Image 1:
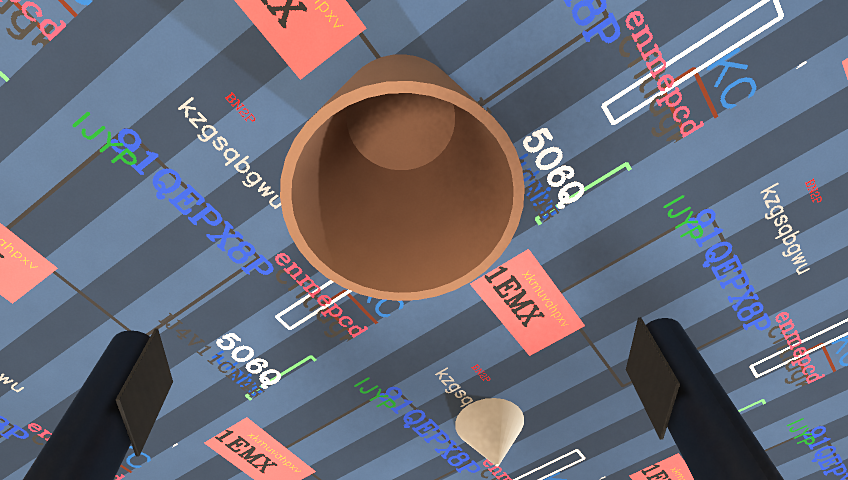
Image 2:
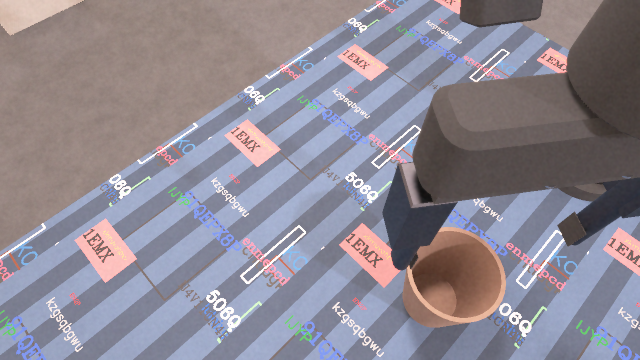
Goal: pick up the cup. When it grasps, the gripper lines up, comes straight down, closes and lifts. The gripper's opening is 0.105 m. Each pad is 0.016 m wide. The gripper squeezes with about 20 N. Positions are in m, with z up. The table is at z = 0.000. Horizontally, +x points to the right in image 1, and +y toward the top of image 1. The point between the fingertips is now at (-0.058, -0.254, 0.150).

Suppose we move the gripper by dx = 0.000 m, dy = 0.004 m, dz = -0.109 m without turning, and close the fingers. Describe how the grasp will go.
It's held firmly, and lifts cleanly.
